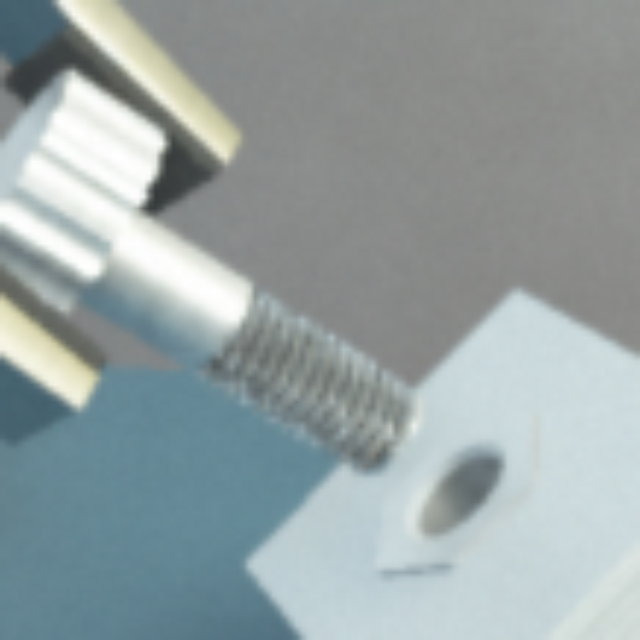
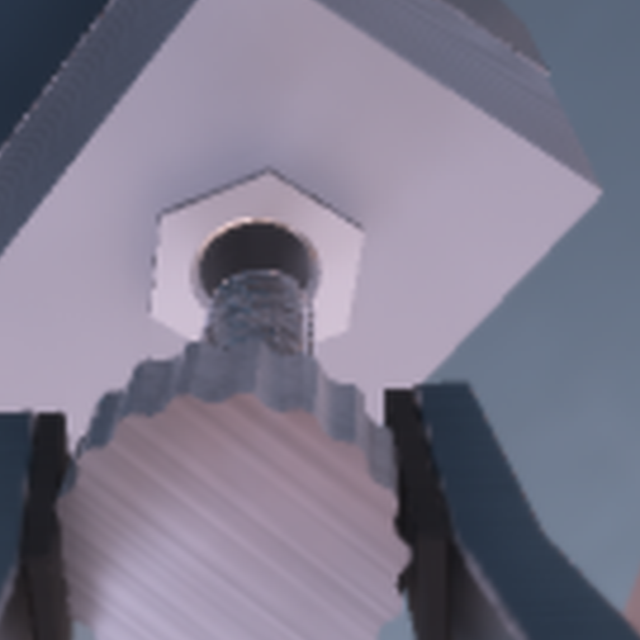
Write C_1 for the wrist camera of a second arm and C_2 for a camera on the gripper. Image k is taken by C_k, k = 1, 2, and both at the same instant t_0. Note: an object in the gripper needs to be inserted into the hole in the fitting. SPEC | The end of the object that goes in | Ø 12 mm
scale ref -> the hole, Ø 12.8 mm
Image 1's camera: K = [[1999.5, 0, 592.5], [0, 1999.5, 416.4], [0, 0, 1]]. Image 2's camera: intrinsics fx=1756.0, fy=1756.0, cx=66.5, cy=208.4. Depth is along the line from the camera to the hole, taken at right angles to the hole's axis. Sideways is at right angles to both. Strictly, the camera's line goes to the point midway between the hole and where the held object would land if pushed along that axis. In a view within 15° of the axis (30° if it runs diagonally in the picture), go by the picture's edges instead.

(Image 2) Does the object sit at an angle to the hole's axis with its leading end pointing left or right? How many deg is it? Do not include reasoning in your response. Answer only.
Right, 5°
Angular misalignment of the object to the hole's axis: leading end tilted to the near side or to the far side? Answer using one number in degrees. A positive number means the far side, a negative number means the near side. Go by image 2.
12
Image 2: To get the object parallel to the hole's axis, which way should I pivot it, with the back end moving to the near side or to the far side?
Far side
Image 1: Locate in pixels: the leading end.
[394, 435]
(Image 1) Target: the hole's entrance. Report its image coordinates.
[454, 490]
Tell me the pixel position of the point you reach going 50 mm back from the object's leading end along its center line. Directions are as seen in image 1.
[13, 197]
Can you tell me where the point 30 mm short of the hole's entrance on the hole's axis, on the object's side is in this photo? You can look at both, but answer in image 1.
[285, 319]
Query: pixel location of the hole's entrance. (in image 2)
[255, 274]
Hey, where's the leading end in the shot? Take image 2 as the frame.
[261, 318]
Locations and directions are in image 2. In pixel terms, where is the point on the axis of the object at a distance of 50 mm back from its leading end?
[229, 543]
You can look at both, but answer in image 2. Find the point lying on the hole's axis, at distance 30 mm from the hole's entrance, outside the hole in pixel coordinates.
[274, 433]
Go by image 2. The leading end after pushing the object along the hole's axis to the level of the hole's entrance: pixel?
[254, 268]
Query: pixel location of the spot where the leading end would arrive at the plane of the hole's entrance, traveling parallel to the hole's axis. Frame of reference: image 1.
[449, 491]
